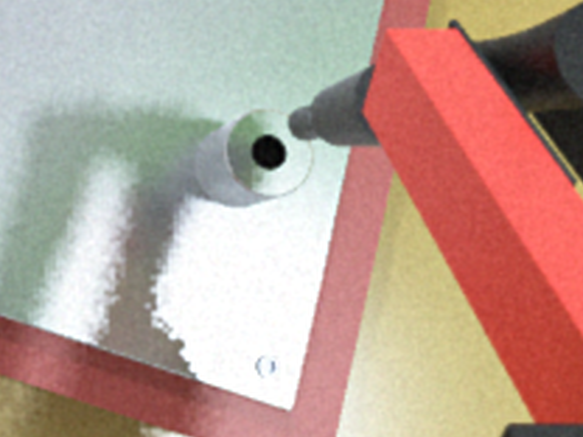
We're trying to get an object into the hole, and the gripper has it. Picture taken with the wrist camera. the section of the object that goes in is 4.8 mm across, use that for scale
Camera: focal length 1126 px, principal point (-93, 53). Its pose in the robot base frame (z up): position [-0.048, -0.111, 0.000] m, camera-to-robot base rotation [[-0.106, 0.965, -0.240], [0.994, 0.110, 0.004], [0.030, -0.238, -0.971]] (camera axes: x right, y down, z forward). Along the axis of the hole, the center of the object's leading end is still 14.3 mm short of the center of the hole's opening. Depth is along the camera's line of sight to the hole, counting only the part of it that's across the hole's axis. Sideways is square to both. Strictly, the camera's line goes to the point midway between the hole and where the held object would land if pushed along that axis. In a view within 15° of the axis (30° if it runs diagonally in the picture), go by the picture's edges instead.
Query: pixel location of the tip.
(302, 124)
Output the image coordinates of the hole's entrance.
(269, 152)
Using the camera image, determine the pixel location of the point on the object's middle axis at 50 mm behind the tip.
(544, 68)
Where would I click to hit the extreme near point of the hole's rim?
(254, 159)
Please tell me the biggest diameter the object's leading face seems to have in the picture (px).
34 px
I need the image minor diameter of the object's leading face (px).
31 px
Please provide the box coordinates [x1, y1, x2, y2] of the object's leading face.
[286, 107, 318, 141]
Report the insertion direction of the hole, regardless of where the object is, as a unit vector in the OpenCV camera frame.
[-0.03, 0.24, 0.97]
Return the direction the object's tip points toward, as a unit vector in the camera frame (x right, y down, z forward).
[-0.13, 0.17, 0.98]
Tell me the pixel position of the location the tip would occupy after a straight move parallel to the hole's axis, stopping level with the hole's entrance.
(268, 140)
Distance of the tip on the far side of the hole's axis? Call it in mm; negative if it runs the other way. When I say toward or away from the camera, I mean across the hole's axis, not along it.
0.8
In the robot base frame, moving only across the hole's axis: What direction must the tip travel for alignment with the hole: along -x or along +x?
+x
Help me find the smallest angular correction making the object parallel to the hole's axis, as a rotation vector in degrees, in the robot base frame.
[6, -3, 0]
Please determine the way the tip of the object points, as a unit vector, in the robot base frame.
[-0.05, -0.11, -0.99]
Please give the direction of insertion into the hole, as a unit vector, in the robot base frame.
[0.00, 0.00, -1.00]
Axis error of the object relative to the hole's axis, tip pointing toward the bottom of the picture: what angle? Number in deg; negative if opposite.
-6
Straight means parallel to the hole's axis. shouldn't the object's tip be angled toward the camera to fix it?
no
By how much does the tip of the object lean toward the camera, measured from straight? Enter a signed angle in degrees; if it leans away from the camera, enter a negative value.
4°
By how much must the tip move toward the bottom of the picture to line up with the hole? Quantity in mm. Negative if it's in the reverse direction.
1.6
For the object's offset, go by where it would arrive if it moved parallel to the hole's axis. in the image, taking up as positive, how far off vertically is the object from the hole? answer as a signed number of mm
+1.6 mm
